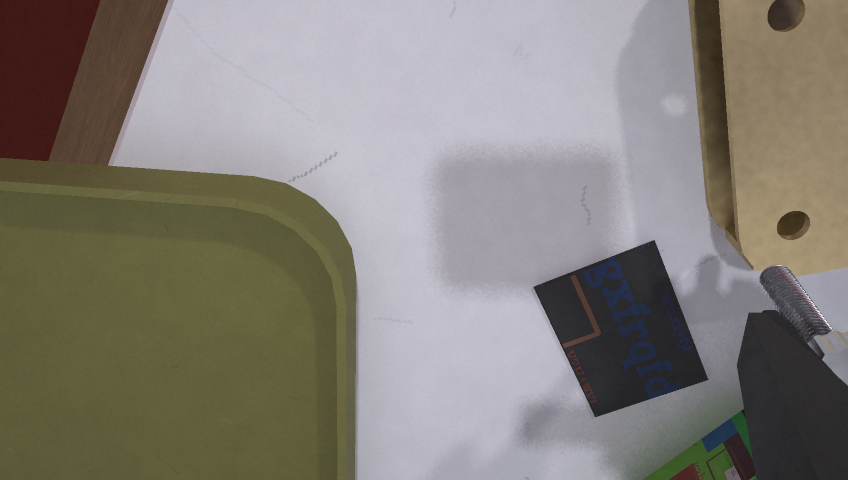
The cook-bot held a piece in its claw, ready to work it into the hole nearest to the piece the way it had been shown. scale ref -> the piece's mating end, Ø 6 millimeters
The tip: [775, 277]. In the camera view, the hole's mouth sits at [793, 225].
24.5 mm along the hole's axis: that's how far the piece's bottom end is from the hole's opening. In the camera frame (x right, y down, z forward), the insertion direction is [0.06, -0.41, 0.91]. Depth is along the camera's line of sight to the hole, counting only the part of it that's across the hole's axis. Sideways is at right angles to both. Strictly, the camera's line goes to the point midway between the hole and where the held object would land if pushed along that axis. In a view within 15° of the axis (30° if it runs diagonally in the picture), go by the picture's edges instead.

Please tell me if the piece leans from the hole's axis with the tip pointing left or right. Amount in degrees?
right, 4°

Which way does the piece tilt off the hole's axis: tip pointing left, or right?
right

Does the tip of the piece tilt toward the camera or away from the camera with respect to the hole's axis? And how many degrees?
away, 5°

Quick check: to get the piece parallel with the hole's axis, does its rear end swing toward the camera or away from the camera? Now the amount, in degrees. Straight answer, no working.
away, 5°
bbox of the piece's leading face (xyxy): [759, 264, 791, 290]
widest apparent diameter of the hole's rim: 35 px
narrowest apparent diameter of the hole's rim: 27 px
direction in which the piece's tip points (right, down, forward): [0.16, -0.40, 0.90]
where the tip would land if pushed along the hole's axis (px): [730, 227]
